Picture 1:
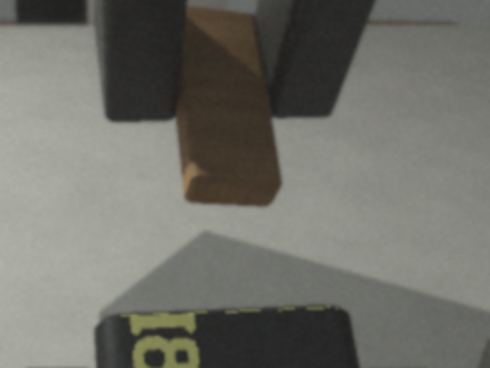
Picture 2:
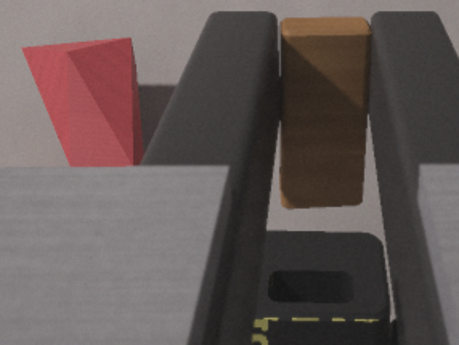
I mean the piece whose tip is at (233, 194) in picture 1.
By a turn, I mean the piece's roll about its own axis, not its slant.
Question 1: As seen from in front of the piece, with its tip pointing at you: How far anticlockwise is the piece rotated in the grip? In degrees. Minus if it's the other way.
-7
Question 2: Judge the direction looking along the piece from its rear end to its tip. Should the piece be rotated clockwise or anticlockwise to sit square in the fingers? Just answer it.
clockwise
